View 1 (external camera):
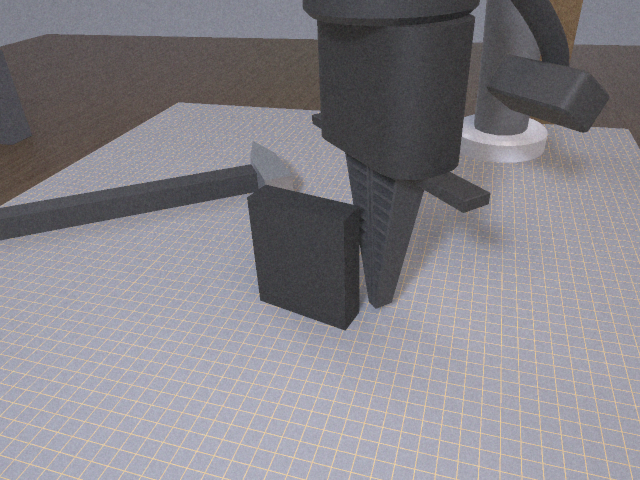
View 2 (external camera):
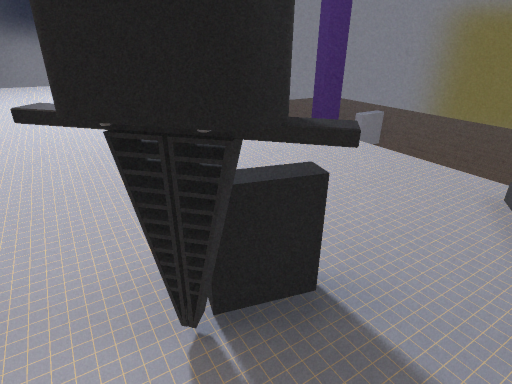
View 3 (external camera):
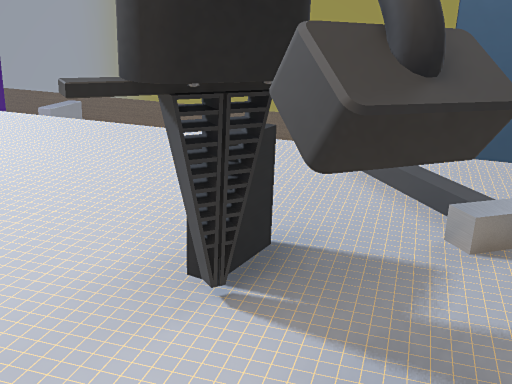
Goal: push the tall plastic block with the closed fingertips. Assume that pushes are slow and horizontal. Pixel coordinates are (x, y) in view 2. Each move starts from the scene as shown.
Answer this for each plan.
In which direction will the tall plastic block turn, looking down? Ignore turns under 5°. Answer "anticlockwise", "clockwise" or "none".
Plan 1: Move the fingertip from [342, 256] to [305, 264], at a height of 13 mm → none
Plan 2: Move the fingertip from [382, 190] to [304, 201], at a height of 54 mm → none
